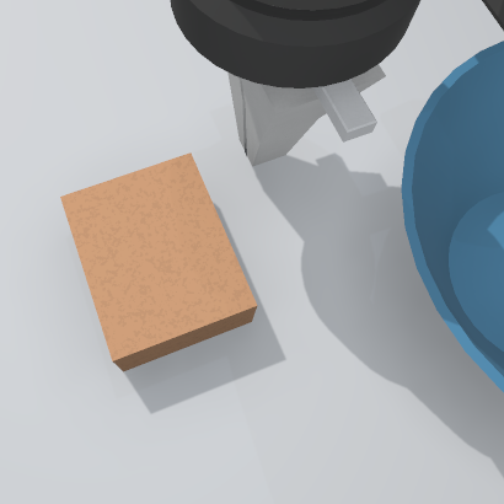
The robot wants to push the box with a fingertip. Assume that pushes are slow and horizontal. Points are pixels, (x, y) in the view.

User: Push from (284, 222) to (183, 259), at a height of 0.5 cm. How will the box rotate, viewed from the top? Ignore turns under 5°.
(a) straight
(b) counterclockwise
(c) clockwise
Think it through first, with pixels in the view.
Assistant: In the view, it goes mostly left.
The center of mass is at (157, 260). Projected to the push's height, it's at (159, 267).
The push's line passes through the center of mass.
Pushing left, through the center of mass, slides it with almost no turn.
Answer: a
